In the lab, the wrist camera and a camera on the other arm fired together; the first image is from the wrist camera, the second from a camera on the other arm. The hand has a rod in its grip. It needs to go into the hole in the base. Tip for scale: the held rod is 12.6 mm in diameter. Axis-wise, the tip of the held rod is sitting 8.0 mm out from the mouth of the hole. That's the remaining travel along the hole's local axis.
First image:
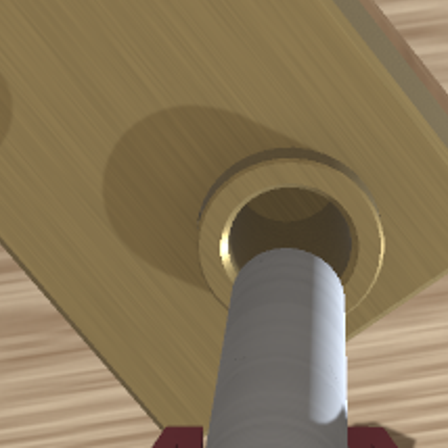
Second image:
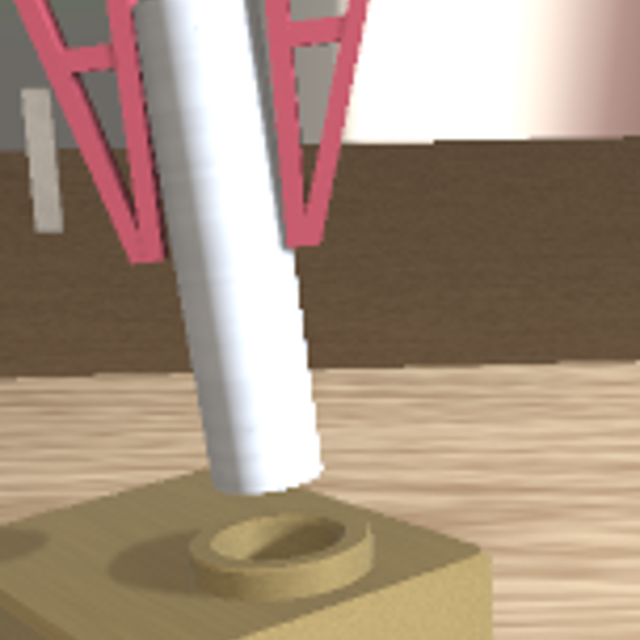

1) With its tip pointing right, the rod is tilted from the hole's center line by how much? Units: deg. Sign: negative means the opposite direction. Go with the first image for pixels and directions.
3
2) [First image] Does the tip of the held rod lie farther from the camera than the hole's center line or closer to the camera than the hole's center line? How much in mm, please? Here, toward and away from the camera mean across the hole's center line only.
Farther, 2 mm
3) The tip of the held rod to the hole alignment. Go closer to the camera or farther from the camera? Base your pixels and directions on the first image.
Closer
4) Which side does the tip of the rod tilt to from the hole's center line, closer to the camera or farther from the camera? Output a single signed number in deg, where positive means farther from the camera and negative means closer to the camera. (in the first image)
1
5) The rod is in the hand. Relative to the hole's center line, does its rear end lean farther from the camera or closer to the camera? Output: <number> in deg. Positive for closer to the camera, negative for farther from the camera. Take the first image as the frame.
1
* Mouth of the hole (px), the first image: (289, 248)
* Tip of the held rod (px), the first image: (287, 300)
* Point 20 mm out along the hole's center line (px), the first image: (293, 335)
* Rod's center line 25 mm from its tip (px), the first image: (278, 432)
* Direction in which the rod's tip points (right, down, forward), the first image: [0.08, -0.20, 0.98]
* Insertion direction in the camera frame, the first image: [0.03, -0.21, 0.98]
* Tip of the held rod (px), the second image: (266, 476)
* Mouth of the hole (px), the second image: (278, 536)
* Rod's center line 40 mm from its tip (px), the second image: (207, 91)
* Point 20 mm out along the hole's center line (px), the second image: (260, 365)
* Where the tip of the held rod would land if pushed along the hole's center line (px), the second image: (273, 543)
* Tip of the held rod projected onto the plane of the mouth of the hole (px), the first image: (286, 267)
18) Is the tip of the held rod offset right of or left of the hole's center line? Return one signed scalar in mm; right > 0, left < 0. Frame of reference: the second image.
-1
